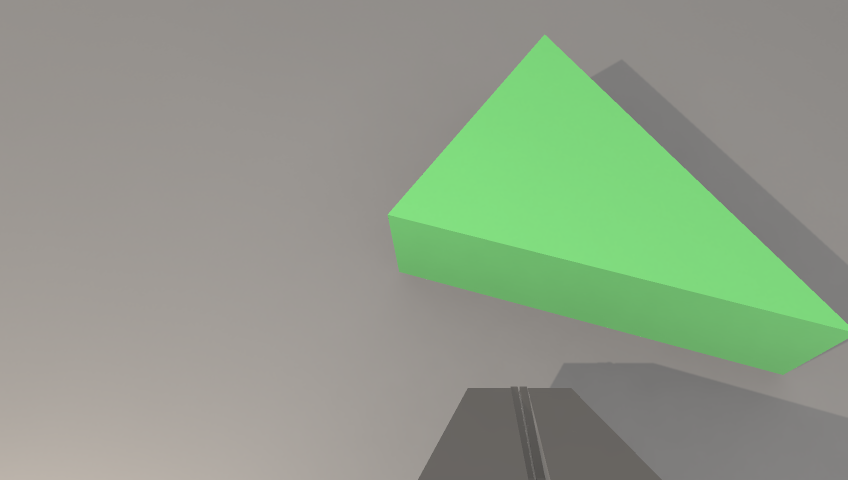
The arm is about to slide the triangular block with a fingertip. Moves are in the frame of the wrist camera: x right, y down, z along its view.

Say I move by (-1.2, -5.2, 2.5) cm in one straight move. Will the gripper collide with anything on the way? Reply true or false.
true
